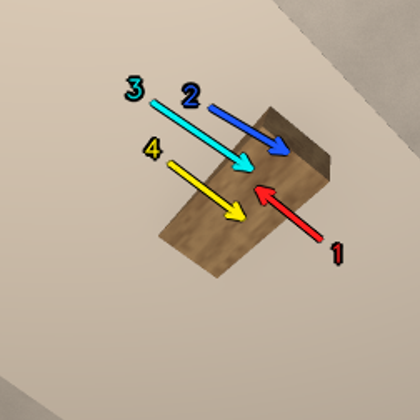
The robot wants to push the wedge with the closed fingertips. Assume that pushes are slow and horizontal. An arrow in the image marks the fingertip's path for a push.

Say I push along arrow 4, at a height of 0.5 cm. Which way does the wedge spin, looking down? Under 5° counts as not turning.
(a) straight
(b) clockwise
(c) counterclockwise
c
